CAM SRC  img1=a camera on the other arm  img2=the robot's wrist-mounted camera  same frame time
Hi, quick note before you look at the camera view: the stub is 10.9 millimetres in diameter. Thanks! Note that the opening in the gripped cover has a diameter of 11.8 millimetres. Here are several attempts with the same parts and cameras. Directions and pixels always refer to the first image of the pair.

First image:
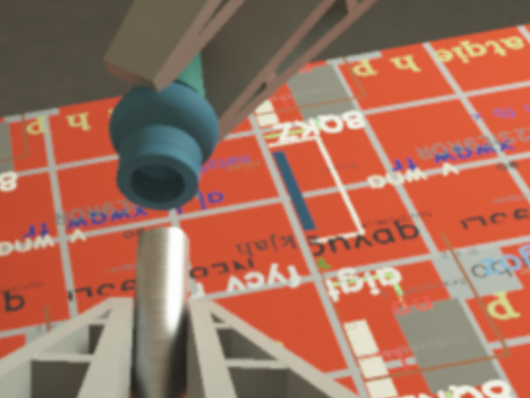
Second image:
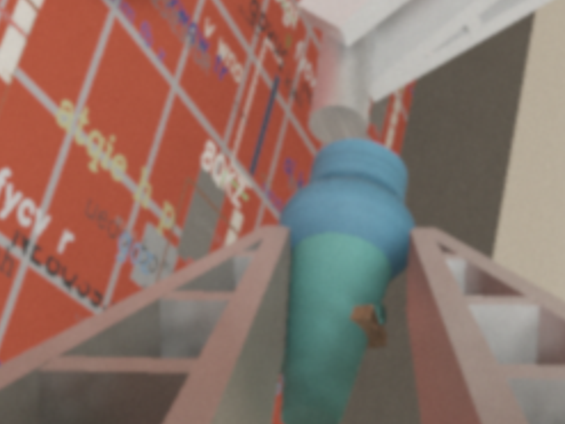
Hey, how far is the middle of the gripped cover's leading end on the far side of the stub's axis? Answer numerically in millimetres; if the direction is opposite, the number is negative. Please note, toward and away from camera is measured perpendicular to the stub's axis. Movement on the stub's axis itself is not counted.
-4.8
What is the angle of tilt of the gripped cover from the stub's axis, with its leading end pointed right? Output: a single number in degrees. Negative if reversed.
-4
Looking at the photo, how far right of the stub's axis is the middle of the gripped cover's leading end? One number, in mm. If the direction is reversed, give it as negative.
-1.7
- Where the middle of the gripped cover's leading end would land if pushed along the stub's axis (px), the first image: [155, 228]
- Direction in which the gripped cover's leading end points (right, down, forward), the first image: [-0.11, 0.86, -0.50]

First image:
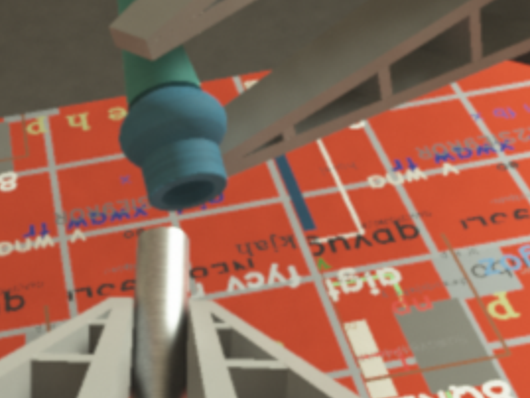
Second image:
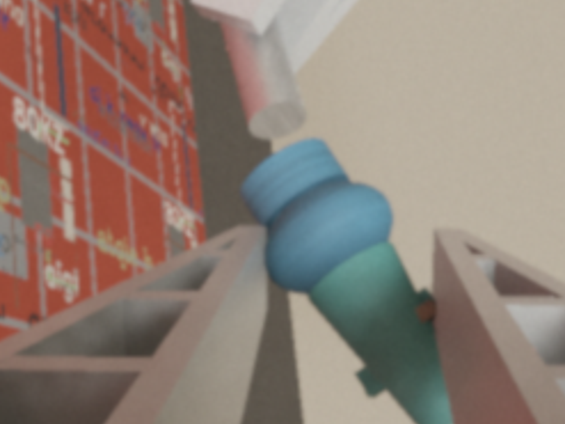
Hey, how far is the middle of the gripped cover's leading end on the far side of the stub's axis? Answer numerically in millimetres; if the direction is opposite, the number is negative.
0.5
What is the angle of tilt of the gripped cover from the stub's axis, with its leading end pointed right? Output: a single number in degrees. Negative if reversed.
15
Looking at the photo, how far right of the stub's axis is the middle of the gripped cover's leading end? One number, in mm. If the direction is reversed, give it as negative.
5.1
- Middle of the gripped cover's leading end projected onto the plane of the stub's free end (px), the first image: [187, 244]
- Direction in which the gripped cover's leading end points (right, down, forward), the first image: [0.22, 0.95, -0.24]

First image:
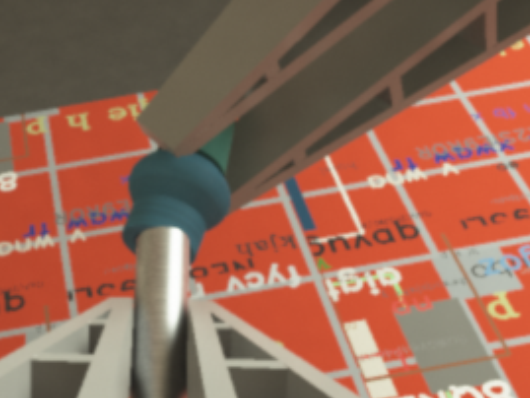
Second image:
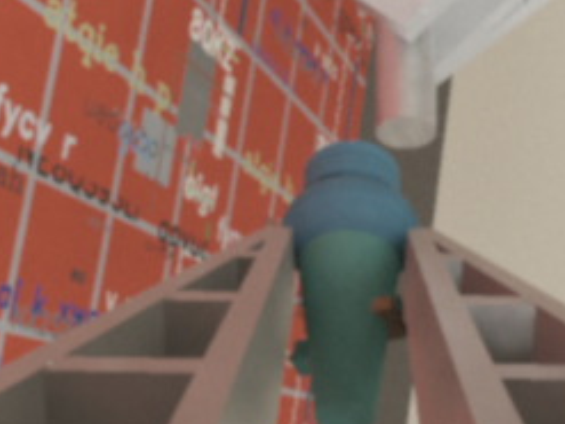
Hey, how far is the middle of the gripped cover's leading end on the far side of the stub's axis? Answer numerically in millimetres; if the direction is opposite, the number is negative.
10.8
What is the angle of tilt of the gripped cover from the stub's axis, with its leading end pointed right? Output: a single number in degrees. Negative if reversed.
-17
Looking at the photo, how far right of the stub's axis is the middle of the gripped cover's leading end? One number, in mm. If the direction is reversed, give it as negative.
-1.1
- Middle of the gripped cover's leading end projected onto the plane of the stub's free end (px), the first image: [156, 271]
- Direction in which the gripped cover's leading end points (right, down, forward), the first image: [-0.33, 0.88, -0.35]

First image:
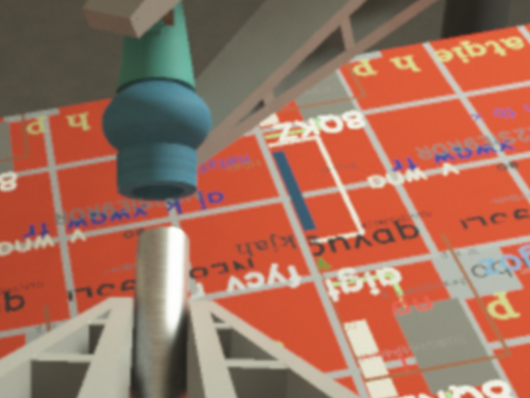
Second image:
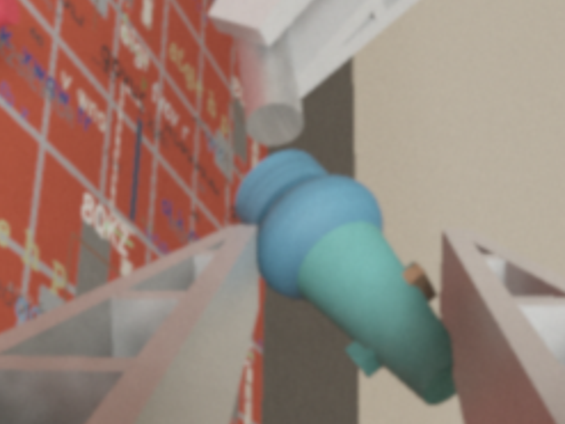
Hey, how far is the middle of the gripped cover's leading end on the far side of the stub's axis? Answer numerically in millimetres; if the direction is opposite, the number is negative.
1.9
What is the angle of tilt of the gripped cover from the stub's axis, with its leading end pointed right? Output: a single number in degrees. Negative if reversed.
3
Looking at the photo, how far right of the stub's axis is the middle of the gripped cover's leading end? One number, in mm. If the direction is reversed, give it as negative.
-1.7
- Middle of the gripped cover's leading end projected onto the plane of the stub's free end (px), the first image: [154, 247]
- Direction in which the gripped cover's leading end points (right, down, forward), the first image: [0.01, 1.00, -0.05]

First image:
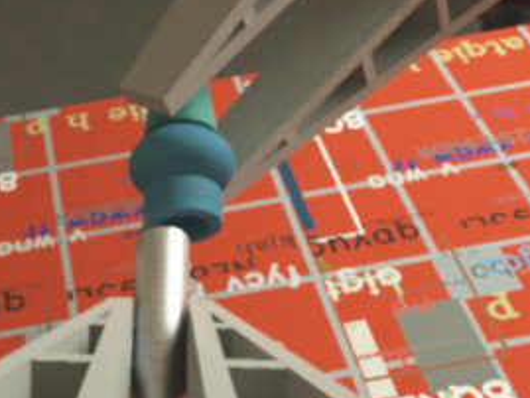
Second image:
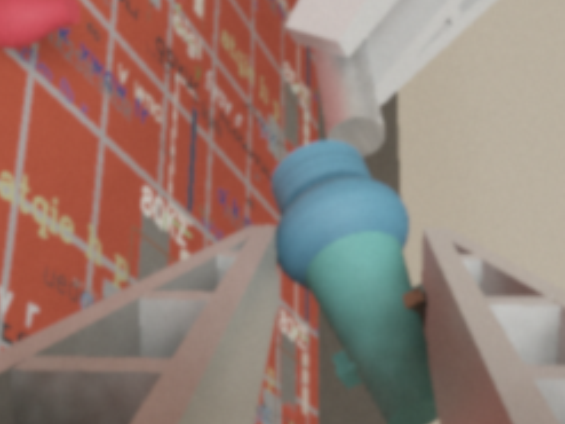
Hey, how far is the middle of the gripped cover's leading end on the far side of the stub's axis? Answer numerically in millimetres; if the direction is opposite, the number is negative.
7.4
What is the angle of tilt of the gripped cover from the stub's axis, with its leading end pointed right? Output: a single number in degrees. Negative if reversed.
3
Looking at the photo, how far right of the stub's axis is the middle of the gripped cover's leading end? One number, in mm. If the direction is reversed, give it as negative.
4.2
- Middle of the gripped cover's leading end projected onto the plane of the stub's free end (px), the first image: [182, 263]
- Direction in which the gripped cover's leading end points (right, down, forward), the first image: [0.01, 0.95, -0.30]

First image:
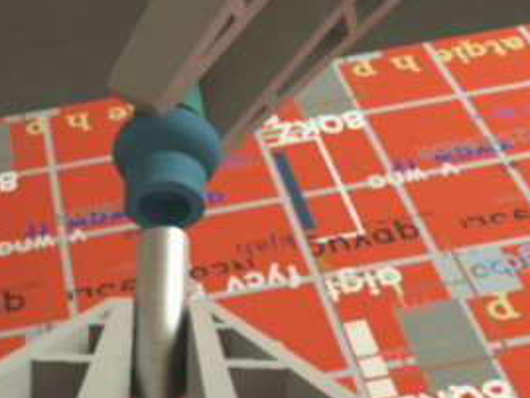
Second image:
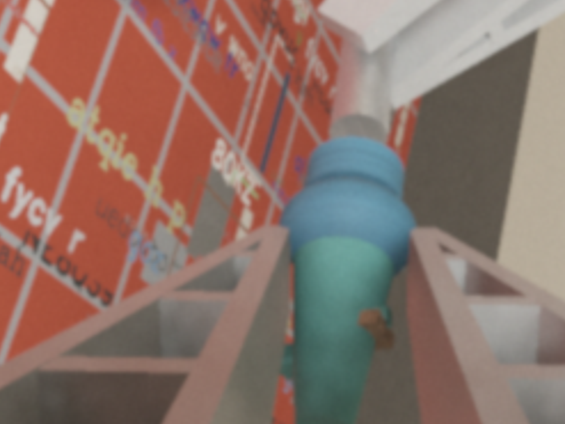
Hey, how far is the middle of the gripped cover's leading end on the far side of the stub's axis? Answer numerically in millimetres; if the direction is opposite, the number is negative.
-0.3
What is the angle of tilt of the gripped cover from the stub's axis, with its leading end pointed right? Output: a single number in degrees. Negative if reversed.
0
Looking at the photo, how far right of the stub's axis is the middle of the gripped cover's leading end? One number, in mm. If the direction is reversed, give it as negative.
0.0
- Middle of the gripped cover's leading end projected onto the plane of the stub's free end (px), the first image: [163, 242]
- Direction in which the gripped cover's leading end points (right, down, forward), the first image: [-0.04, 0.88, -0.47]
